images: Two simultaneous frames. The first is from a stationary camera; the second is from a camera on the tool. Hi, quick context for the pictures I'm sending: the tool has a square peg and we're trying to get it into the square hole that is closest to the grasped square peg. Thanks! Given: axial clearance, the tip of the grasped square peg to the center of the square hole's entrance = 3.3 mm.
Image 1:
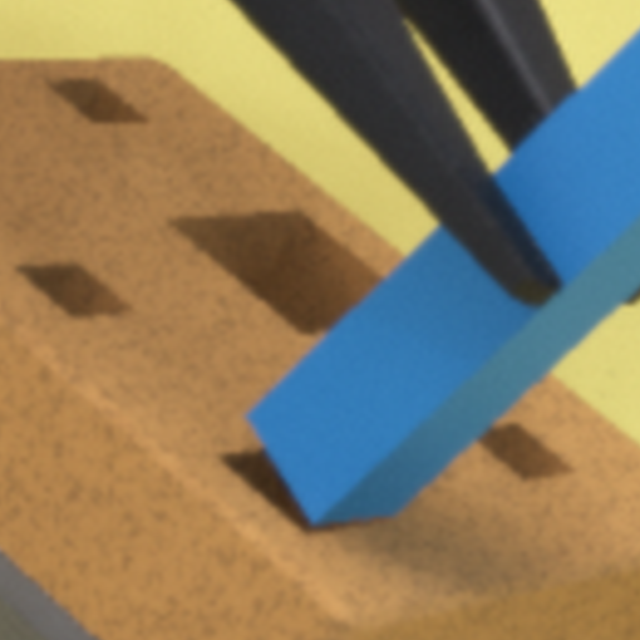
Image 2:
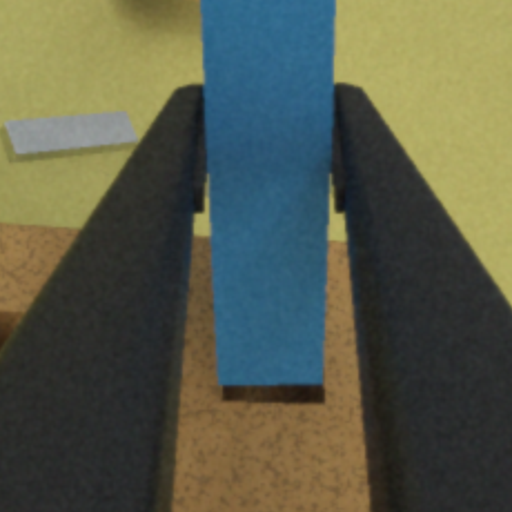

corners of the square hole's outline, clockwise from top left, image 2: (224, 312), (322, 315), (324, 404), (221, 401)
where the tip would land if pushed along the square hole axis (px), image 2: (268, 356)
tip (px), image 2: (270, 348)
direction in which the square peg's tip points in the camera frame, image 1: [-0.69, 0.60, 0.41]
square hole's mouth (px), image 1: (305, 487)
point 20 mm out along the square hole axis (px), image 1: (370, 350)

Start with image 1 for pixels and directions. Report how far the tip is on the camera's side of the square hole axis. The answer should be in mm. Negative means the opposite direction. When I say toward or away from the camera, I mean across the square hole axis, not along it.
-0.6

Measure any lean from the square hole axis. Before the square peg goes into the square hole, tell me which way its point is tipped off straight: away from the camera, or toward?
Away
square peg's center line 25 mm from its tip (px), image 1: (454, 338)
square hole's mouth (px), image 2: (273, 357)
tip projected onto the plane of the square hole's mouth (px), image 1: (310, 487)
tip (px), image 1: (321, 465)

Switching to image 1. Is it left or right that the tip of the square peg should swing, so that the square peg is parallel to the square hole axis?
right
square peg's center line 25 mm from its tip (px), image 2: (269, 229)
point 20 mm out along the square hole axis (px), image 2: (283, 300)

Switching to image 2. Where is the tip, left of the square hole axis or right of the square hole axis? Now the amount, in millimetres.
left, 0.8 mm
